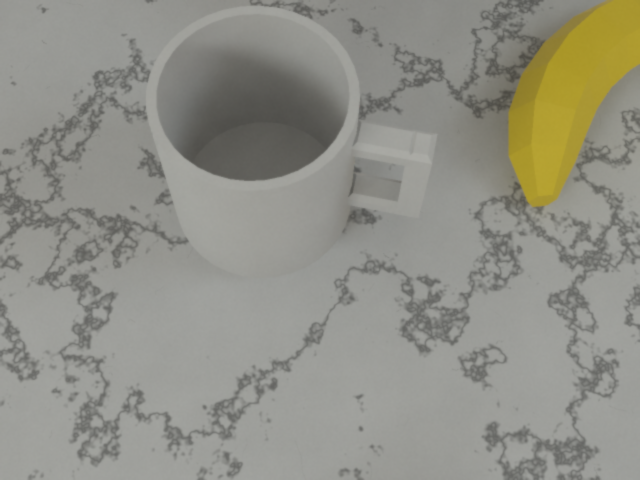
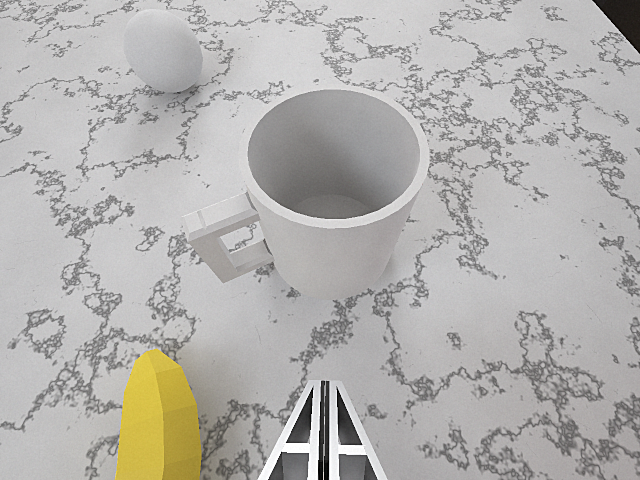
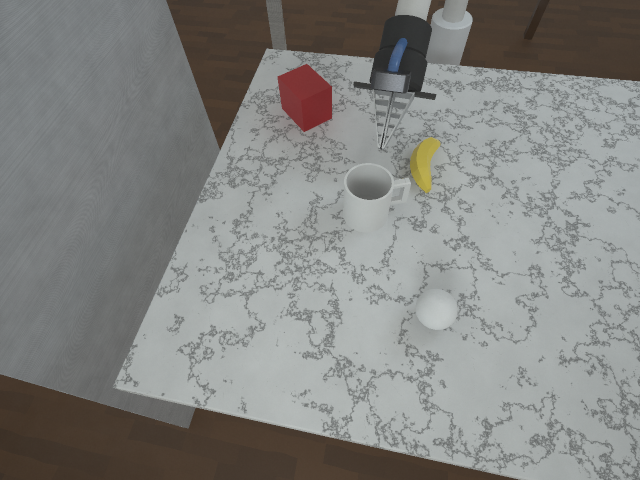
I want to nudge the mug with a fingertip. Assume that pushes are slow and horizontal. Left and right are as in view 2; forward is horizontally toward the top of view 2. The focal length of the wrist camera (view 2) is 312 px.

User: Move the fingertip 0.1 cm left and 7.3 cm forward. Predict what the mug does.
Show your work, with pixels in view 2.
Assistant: The push goes from [324, 400] to [320, 200].
In view 2, it goes mostly up.
The center of mass is at [320, 216]. Projected to the push's height, it's at [319, 181].
The push's line passes through the center of mass.
Pushing up, through the center of mass, slides it with almost no turn.
Answer: It slides along with almost no turn.

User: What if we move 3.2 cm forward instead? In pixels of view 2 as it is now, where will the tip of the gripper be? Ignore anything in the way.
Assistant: [324, 297]
